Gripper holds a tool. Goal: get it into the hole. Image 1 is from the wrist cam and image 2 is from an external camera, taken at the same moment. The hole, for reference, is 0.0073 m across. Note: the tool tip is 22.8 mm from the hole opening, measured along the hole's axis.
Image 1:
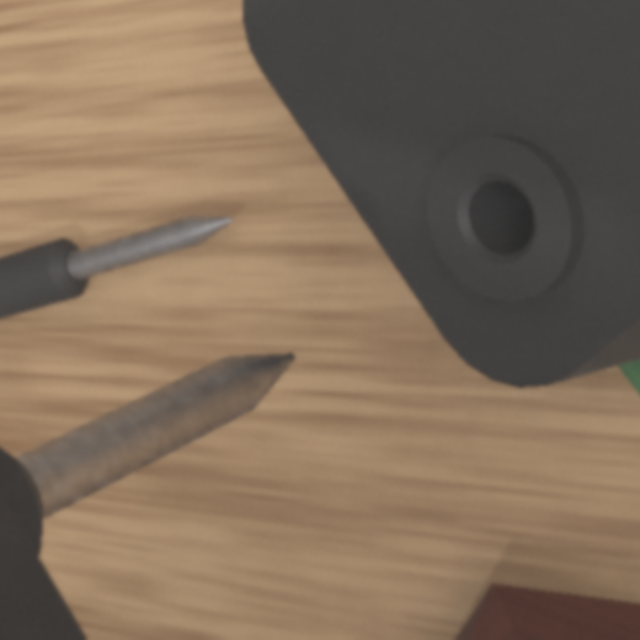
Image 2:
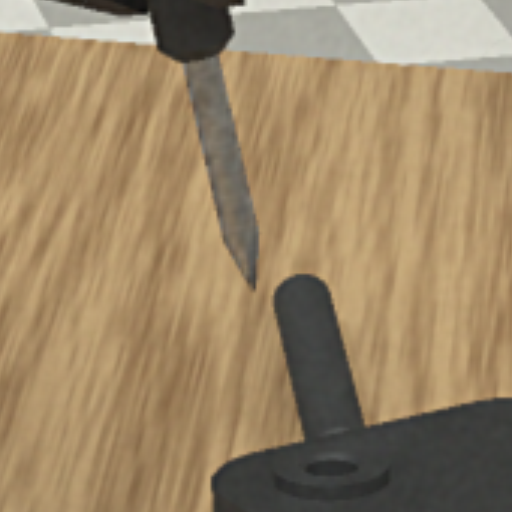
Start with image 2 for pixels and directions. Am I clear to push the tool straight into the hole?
Not yet. Swing the tool's back end 9° right, pivoting on its tip. Shift the tool 9 mm right and 9 mm to the near side. Then slide it straight in.
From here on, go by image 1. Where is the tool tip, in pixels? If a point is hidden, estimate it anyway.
(292, 356)
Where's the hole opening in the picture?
(496, 218)
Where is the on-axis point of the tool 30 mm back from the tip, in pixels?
(57, 473)
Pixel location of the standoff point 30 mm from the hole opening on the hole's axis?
(291, 253)
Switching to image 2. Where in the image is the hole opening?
(330, 464)
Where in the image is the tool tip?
(253, 289)
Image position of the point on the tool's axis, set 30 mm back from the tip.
(206, 87)
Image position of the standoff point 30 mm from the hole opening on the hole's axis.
(319, 258)
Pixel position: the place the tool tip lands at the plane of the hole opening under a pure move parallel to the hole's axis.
(262, 443)
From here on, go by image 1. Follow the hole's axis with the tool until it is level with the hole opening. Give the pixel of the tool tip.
(443, 321)
